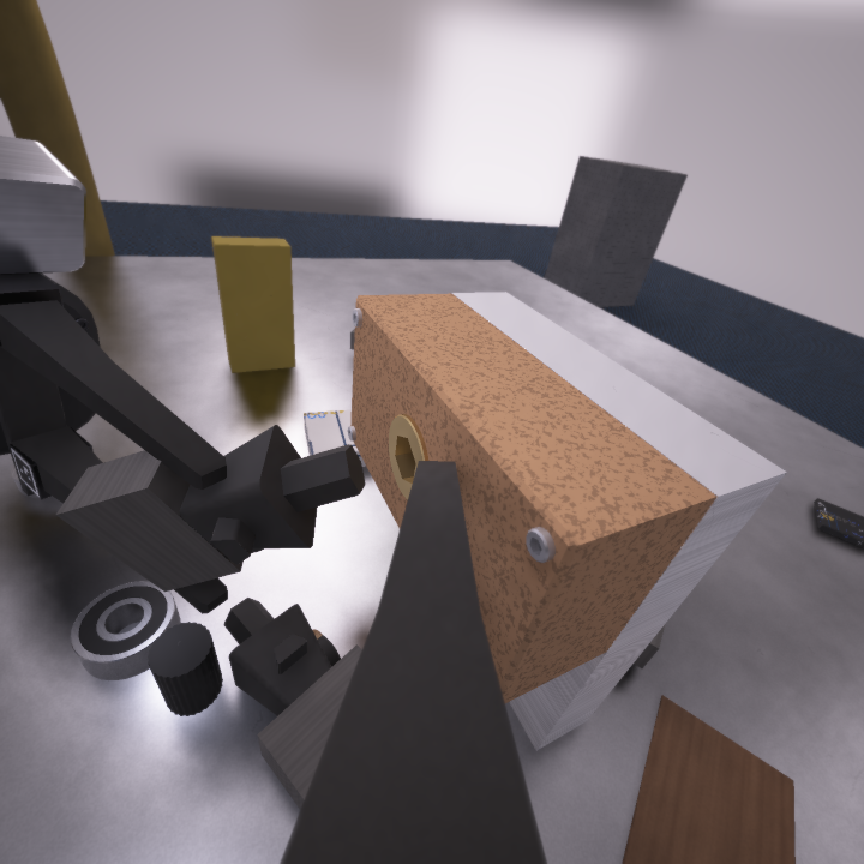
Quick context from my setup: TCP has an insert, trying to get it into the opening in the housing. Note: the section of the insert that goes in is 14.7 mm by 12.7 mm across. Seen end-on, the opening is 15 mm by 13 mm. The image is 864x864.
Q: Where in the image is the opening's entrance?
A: (404, 459)
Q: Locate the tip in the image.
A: (355, 468)
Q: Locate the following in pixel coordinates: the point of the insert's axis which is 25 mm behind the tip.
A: (271, 492)
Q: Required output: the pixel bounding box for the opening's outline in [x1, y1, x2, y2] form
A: [395, 435, 415, 483]
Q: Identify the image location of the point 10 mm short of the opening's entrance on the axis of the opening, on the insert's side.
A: (371, 465)
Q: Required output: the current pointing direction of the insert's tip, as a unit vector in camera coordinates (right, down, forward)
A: [0.96, -0.27, -0.11]
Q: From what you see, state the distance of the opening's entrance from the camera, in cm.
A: 12.6 cm
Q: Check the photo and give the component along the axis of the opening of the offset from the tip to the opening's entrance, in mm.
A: 14.5
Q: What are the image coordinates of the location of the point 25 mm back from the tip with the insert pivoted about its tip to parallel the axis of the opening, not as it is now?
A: (257, 487)
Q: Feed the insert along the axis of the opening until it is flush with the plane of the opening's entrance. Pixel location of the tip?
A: (404, 459)
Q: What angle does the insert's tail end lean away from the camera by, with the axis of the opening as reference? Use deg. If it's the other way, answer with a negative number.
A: 32
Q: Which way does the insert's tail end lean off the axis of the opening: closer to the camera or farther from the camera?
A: farther
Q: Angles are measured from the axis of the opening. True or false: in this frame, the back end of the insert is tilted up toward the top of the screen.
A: False
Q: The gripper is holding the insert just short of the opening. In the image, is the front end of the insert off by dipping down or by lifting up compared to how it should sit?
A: up
